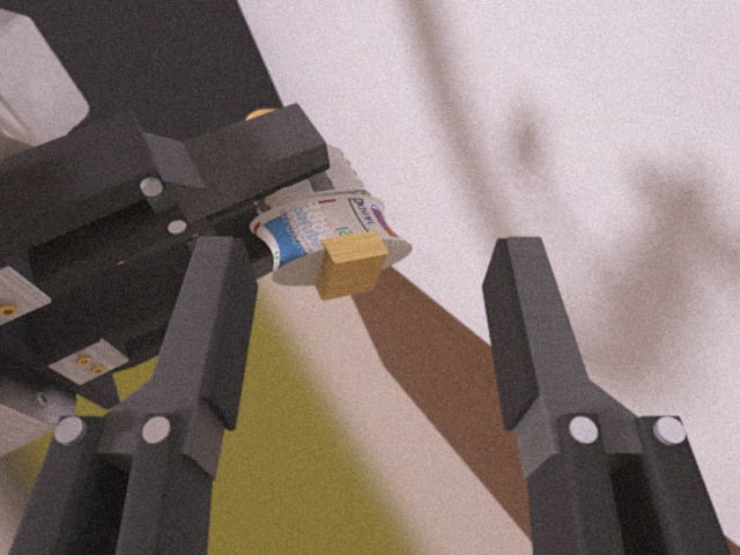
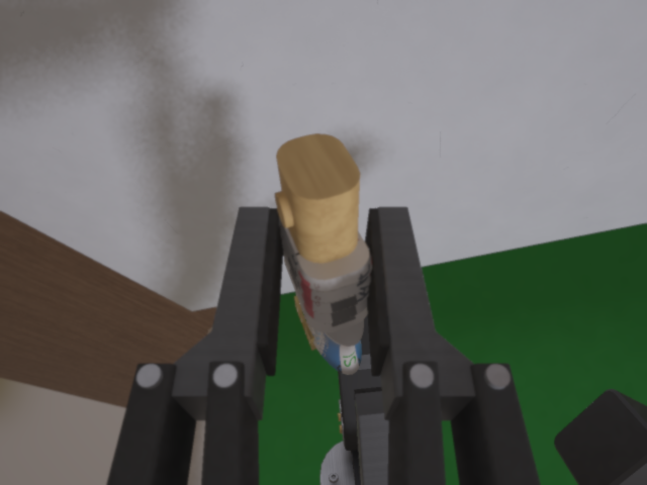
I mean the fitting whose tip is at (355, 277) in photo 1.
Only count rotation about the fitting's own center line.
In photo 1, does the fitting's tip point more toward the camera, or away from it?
toward
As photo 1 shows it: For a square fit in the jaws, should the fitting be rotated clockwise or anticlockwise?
anticlockwise
